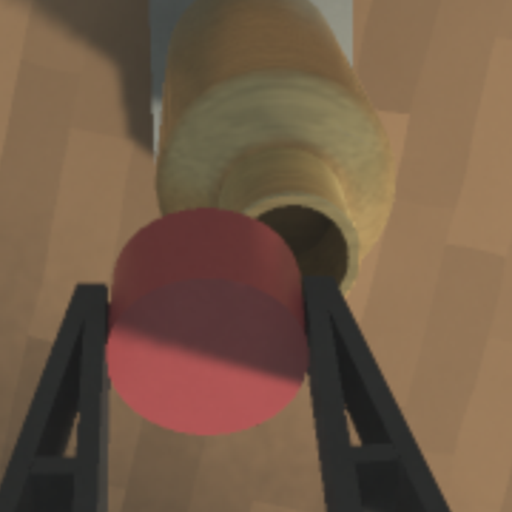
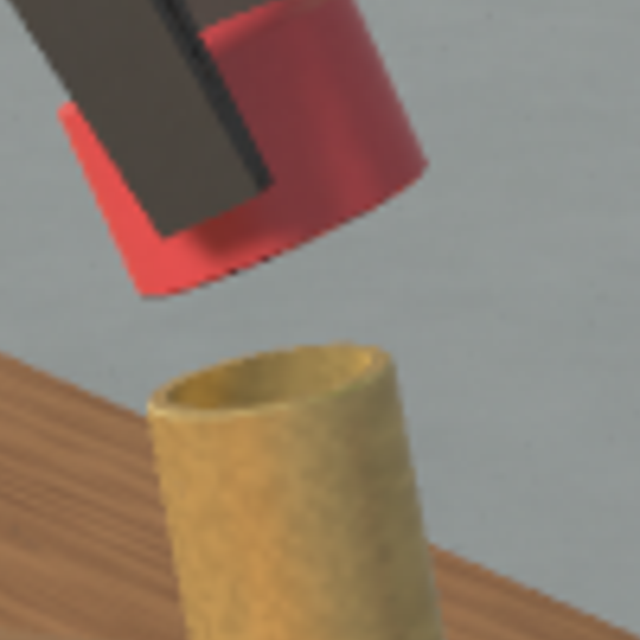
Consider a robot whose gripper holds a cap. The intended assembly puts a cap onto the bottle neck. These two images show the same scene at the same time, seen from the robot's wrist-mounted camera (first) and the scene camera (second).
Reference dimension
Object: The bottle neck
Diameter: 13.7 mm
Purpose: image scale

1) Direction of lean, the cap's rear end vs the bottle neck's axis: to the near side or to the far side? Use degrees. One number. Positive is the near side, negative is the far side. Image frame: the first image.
-14
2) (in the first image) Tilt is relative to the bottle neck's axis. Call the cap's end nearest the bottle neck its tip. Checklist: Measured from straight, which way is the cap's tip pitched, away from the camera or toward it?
The tip is pitched 14° toward the camera.
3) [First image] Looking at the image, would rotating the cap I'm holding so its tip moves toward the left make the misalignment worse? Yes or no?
No
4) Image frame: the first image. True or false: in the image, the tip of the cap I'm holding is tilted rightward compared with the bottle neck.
True
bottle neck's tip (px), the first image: [291, 259]
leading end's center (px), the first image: [206, 285]
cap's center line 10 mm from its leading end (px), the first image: [207, 351]
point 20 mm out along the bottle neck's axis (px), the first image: [309, 341]
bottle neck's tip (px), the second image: [269, 378]
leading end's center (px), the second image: [285, 232]
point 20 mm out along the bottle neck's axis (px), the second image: [202, 19]
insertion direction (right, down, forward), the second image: [0.18, 0.98, 0.06]
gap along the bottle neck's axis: 6.0 mm
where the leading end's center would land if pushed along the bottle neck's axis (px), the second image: [305, 337]
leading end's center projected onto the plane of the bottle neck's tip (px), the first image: [205, 262]
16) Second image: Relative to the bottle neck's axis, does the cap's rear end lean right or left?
left
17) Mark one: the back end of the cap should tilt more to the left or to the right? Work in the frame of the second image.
right
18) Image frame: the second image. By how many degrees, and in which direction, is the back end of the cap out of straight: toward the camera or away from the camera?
5°, away from the camera
